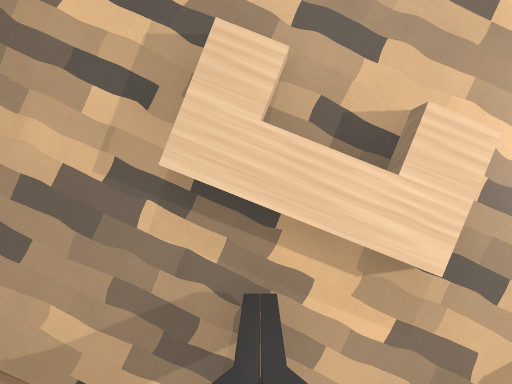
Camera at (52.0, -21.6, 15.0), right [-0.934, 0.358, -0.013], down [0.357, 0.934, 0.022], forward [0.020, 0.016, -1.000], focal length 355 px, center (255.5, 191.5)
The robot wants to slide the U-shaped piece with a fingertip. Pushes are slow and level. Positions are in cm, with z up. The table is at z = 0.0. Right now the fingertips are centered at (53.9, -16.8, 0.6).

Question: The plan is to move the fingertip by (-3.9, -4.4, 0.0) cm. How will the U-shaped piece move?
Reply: It slides along with almost no turn.

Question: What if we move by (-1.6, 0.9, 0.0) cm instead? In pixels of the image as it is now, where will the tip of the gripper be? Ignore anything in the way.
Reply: (303, 318)

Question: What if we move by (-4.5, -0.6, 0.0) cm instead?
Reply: (358, 258)

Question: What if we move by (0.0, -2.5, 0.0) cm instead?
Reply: (238, 254)

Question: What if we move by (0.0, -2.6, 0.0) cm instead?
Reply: (237, 252)
